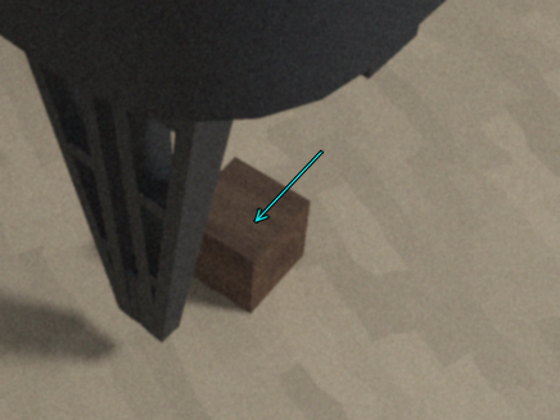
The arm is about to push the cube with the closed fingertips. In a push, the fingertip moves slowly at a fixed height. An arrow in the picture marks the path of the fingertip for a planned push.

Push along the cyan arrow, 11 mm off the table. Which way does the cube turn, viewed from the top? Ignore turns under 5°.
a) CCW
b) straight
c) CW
b
